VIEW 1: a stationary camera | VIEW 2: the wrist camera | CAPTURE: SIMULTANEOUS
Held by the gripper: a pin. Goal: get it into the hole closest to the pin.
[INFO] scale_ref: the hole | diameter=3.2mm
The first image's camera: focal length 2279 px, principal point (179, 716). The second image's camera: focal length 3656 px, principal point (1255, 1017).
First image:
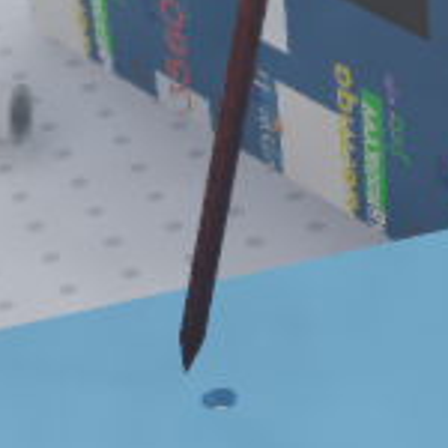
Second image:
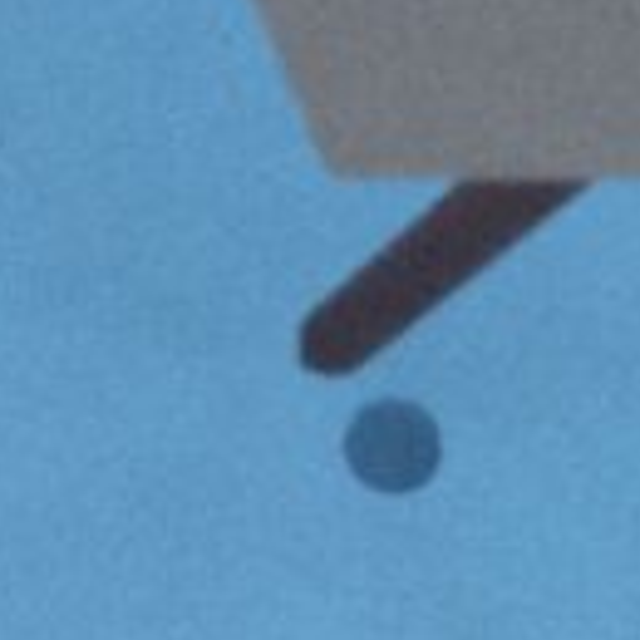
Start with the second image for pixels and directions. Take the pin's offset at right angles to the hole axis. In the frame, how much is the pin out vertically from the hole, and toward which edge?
2 mm, toward the top edge
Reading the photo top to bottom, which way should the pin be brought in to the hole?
Toward the bottom
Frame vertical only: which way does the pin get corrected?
Toward the bottom
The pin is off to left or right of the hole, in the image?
Left
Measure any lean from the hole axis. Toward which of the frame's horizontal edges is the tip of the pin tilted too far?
Toward the bottom edge
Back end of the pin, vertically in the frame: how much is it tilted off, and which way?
3°, up
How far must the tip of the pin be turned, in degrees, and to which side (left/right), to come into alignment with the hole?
15 degrees, right
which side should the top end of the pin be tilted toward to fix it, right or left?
left
